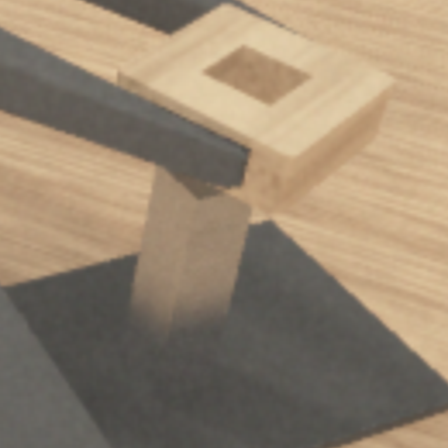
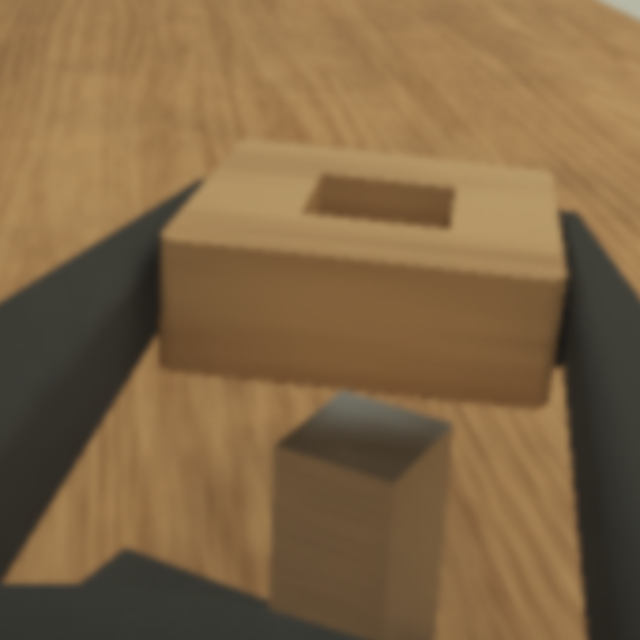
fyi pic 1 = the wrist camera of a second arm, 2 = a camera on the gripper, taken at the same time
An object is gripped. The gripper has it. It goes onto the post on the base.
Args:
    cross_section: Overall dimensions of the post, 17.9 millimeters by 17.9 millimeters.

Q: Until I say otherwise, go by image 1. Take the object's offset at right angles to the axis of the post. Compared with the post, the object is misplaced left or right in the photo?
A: Right
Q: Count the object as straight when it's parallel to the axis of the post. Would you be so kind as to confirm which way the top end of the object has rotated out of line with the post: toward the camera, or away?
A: Toward
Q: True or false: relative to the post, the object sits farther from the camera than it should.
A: False
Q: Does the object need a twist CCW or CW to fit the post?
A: It needs a 22° twist CW.
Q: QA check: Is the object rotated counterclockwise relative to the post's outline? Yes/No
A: Yes
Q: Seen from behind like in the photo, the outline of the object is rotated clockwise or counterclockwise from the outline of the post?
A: counterclockwise
